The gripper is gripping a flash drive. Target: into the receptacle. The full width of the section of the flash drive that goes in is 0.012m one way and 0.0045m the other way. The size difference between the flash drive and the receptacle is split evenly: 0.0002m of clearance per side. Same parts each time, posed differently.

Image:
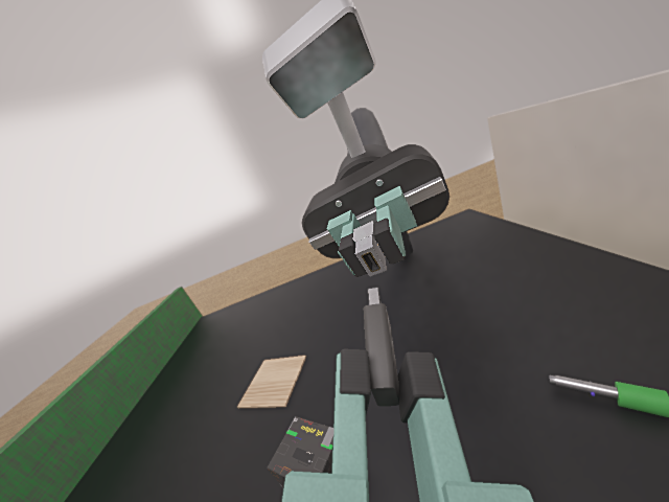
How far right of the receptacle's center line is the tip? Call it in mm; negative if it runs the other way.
1.8
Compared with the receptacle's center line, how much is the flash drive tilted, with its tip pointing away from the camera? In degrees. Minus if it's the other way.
-5.1
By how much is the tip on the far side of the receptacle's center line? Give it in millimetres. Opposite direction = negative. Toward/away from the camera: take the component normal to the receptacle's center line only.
1.0
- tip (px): (375, 296)
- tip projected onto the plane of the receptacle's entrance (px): (374, 263)
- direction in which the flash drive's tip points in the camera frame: [0.05, -0.63, 0.78]
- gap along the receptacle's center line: 26.4 mm

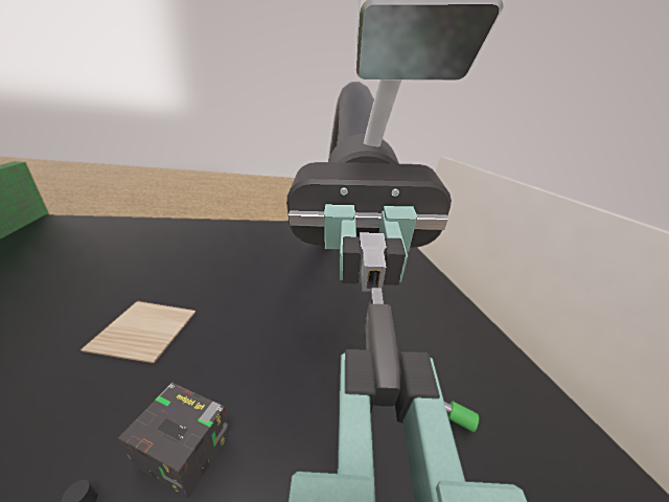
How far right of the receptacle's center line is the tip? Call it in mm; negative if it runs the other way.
0.0
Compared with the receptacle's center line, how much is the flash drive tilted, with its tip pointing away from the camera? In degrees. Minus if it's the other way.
0.0
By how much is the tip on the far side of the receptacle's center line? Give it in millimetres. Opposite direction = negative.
0.0
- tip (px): (375, 296)
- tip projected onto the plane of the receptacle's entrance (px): (373, 279)
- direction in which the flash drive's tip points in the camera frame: [0.05, -0.63, 0.78]
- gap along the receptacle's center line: 11.3 mm

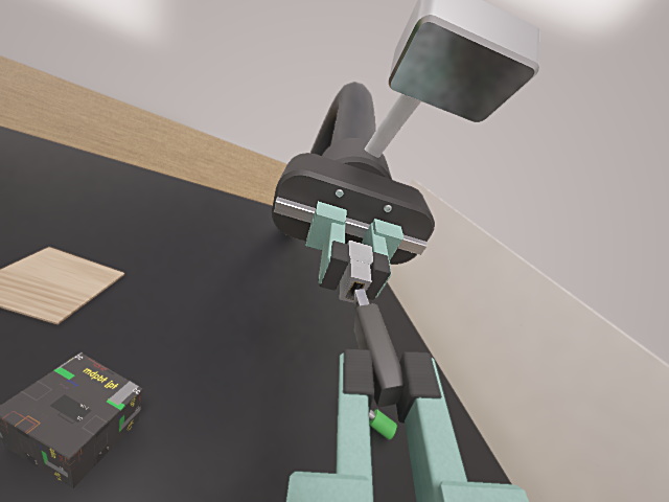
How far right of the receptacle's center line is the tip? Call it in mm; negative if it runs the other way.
1.8
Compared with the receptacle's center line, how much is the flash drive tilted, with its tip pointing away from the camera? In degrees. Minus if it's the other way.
0.4
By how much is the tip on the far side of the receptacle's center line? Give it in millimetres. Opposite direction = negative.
-2.6
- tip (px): (358, 297)
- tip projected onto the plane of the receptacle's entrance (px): (358, 287)
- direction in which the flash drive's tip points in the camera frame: [-0.17, -0.61, 0.78]
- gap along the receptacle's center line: 6.5 mm

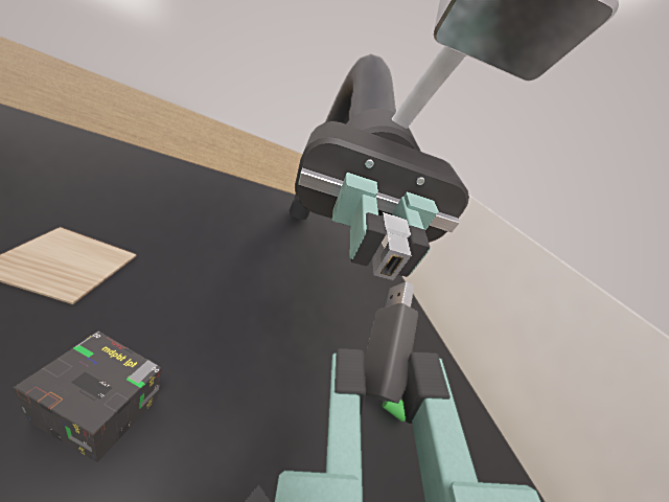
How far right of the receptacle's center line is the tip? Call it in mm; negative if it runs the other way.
2.9
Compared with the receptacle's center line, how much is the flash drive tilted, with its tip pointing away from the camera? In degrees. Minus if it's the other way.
-9.4
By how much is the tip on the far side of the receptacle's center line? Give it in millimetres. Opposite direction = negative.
3.0
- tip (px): (401, 286)
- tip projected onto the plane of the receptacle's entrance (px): (398, 269)
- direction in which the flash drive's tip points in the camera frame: [0.32, -0.79, 0.52]
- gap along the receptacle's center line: 11.0 mm

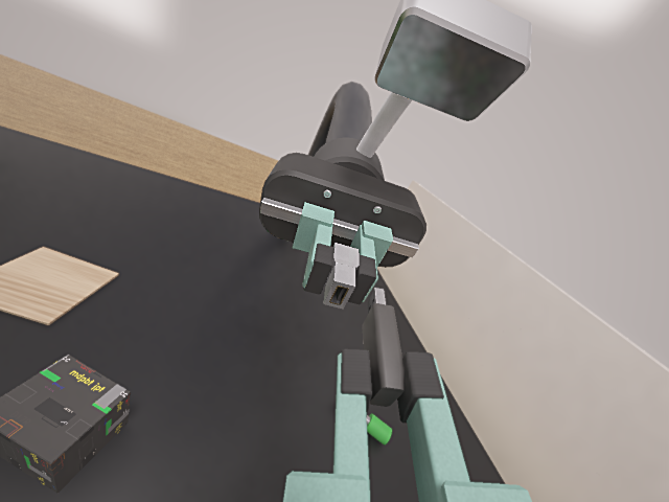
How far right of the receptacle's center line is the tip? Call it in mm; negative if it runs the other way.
17.8
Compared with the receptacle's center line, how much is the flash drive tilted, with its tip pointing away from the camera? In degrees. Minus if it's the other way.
0.2
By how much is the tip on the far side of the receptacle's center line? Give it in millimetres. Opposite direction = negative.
-0.1
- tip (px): (375, 296)
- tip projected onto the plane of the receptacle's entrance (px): (375, 295)
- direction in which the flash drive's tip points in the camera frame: [0.05, -0.63, 0.78]
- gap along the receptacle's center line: 0.4 mm
